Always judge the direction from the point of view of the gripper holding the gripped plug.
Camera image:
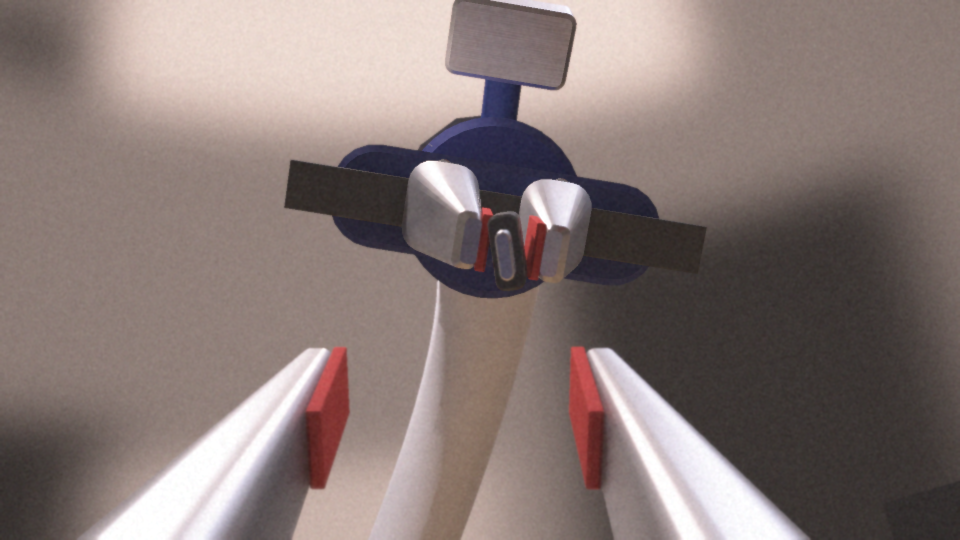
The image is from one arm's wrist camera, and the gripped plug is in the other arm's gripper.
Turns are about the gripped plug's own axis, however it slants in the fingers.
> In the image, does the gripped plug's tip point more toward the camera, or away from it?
toward
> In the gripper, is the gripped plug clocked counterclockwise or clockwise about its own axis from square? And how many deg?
clockwise, 17°
